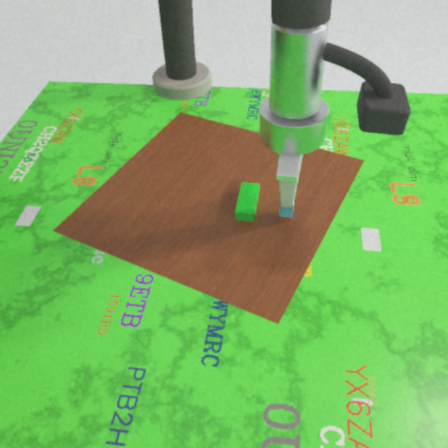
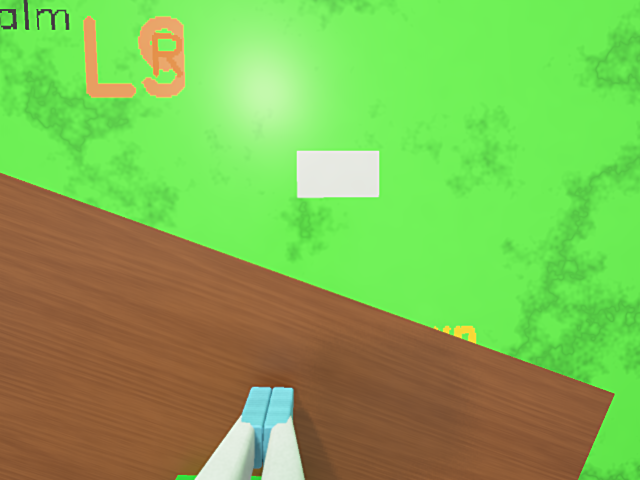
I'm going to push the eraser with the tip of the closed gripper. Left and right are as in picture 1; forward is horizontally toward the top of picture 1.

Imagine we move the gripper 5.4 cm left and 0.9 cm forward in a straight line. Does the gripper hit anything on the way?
Yes
